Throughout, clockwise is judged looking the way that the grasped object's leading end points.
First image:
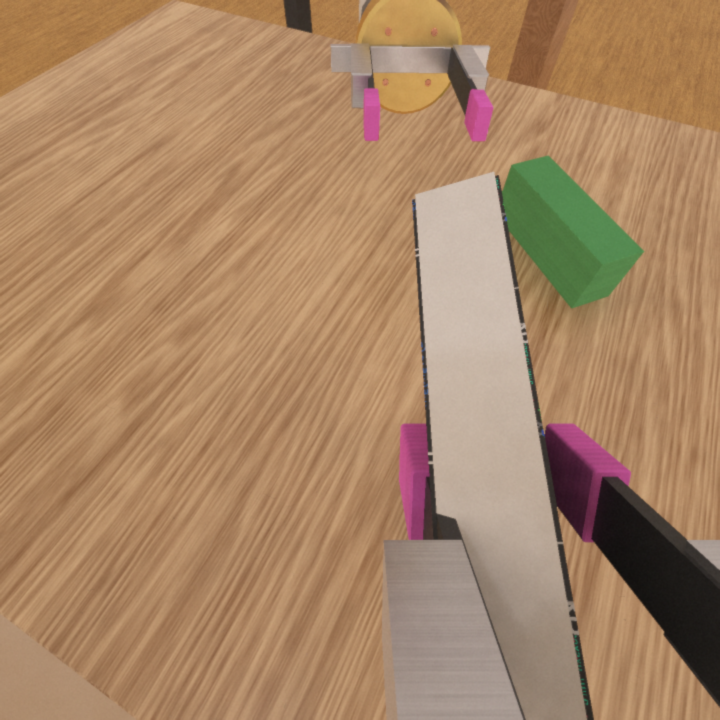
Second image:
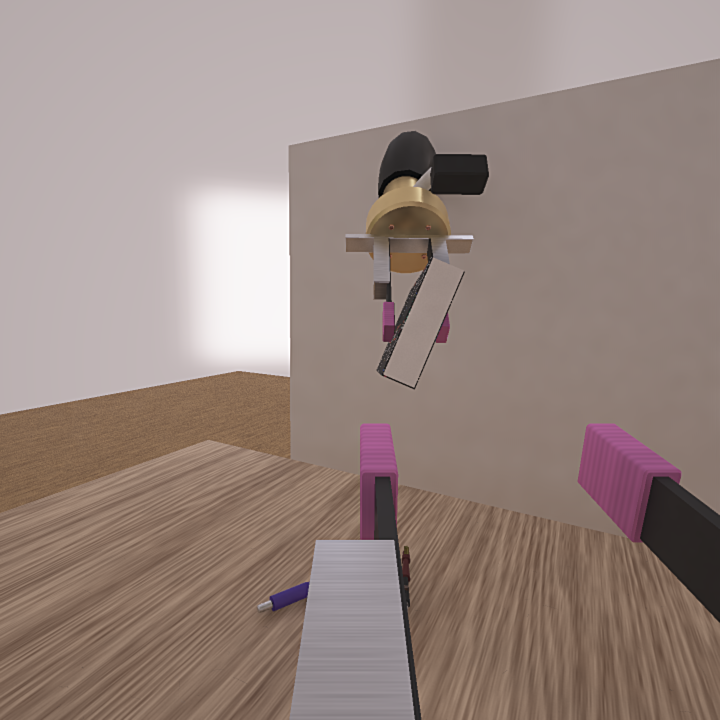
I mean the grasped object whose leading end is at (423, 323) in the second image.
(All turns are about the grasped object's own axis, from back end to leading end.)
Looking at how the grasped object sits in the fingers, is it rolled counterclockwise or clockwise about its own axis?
counterclockwise
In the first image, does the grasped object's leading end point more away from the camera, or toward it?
away
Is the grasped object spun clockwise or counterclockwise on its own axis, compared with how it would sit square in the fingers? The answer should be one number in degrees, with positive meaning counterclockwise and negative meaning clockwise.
22
